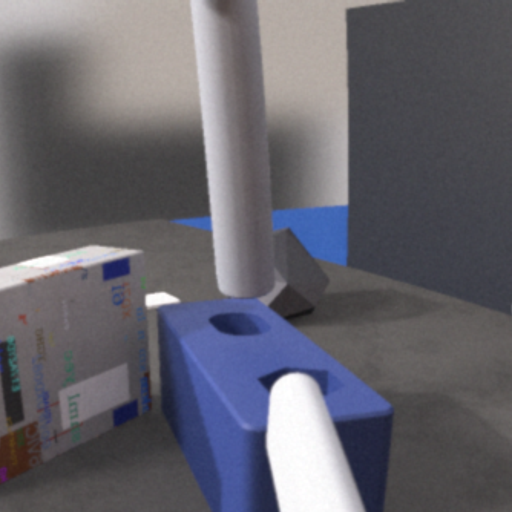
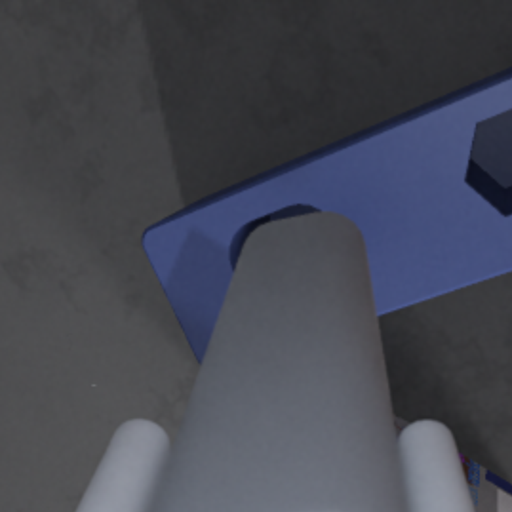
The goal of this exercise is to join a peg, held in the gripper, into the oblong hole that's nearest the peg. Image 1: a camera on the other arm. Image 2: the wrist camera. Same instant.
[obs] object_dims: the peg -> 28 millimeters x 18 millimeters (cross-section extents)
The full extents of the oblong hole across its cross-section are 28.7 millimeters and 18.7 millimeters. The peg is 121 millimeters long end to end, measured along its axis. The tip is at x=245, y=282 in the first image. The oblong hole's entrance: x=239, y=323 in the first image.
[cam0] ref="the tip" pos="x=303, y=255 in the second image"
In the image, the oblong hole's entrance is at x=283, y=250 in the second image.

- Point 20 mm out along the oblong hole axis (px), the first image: x=238, y=266
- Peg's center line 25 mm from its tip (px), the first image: x=240, y=209
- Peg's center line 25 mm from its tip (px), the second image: x=300, y=290
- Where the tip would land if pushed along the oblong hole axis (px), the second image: x=318, y=239
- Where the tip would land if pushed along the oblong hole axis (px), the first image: x=246, y=331
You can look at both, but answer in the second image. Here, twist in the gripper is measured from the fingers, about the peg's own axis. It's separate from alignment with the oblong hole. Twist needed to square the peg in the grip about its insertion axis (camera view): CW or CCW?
CW
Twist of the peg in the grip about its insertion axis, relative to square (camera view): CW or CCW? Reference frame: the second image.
CCW
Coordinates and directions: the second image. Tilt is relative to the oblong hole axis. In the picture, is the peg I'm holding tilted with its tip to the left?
Yes
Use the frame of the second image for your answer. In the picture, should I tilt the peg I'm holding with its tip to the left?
No
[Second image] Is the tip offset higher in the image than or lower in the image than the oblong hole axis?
Higher
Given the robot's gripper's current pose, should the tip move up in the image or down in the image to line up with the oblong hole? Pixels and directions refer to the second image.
Down
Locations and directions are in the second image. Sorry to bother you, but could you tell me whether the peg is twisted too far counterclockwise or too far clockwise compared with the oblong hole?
Clockwise
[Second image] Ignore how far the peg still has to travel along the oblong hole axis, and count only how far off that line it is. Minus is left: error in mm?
8.8 mm
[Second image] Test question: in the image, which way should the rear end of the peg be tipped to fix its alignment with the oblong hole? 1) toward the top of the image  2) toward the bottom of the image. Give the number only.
1
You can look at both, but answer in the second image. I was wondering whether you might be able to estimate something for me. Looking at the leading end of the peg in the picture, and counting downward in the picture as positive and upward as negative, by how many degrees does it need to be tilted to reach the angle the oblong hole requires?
+2°
